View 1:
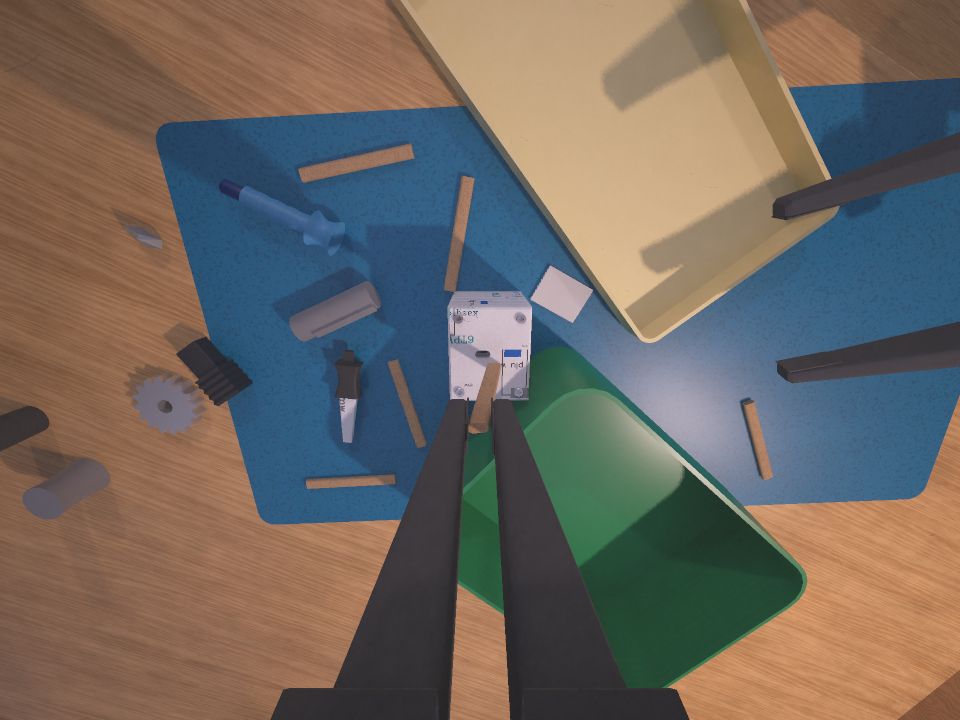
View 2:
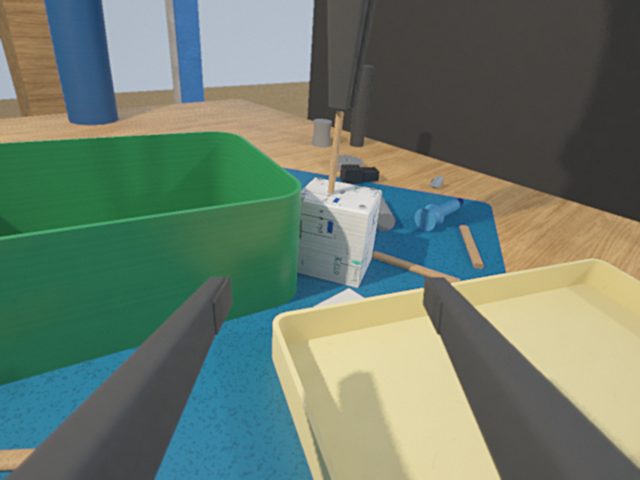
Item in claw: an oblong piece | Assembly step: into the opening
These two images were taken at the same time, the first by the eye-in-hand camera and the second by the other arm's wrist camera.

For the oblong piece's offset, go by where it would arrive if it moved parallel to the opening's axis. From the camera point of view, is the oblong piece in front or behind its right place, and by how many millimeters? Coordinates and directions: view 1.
Behind, 6.5 mm

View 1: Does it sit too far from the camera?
Yes.

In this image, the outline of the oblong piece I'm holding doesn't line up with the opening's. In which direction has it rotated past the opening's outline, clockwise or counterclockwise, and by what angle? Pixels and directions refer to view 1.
Counterclockwise, 8°.

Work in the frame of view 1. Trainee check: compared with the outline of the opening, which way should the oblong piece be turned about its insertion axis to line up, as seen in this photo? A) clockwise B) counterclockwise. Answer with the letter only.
A

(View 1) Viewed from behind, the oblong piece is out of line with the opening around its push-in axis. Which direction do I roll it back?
Clockwise

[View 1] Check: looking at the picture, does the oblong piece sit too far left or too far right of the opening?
Too far right

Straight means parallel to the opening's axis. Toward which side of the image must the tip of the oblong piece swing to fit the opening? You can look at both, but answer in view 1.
Left

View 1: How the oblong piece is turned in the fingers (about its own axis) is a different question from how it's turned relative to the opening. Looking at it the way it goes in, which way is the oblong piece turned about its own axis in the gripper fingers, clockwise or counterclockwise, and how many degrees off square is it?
8° counterclockwise
